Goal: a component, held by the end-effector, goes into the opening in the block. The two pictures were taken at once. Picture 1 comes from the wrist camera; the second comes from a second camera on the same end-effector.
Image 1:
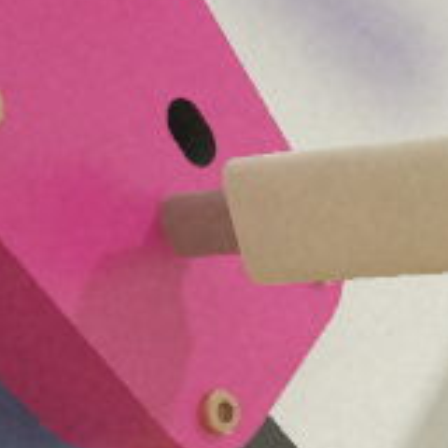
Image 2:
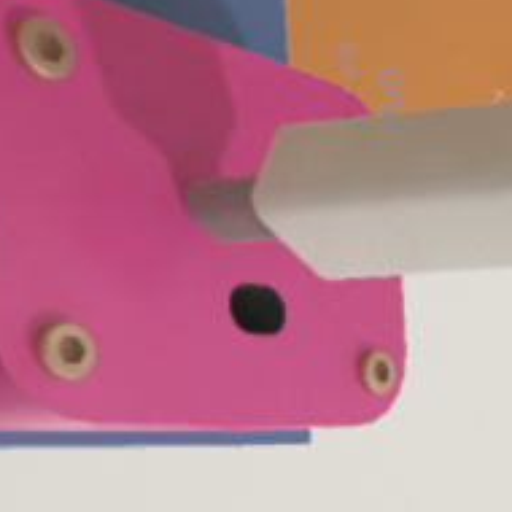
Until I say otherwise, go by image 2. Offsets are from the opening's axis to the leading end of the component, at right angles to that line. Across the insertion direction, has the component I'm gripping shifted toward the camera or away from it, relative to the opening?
It has shifted toward the camera.
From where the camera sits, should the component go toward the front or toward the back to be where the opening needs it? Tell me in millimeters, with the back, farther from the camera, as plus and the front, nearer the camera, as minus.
+2.9 mm
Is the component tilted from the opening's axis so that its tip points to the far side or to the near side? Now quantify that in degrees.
2 deg to the near side
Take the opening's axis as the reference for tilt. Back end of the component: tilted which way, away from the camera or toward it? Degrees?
Away from the camera, 2°
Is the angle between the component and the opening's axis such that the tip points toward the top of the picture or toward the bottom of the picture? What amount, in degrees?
2 deg up
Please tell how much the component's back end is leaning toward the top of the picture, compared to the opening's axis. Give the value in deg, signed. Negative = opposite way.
-2
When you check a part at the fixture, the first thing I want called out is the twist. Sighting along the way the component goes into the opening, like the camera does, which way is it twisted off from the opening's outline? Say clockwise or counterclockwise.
clockwise
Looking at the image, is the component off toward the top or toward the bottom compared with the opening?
It's off toward the top of the image.
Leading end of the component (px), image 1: (179, 226)
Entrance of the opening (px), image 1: (191, 133)
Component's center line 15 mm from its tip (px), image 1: (312, 215)
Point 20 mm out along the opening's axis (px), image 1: (372, 122)
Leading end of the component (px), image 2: (211, 212)
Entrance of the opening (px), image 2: (258, 309)
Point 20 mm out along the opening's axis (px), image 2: (440, 292)
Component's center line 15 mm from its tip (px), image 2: (355, 199)
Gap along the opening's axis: 0.3 mm
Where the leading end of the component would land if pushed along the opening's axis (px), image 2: (209, 212)
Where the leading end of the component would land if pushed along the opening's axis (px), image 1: (177, 226)
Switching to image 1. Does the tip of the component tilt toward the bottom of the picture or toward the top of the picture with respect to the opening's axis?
Down
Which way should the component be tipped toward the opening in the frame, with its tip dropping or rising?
rising
